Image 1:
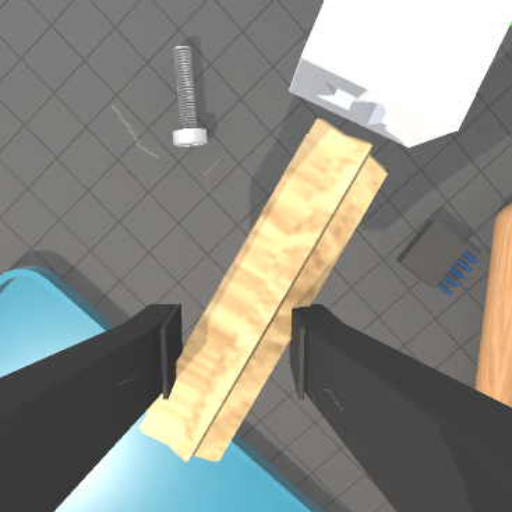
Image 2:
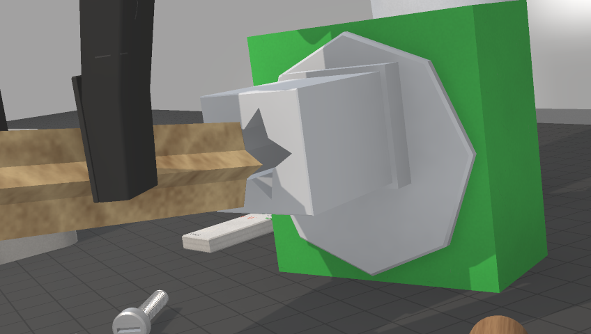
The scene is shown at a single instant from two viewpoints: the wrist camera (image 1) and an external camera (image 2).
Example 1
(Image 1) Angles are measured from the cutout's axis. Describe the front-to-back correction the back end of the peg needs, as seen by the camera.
Leaning away from the camera
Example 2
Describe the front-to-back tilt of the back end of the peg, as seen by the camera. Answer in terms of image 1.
Leaning toward the camera
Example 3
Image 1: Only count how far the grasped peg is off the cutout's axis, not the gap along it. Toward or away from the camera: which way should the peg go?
Toward the camera
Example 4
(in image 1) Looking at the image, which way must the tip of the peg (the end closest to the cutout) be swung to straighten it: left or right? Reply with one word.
left
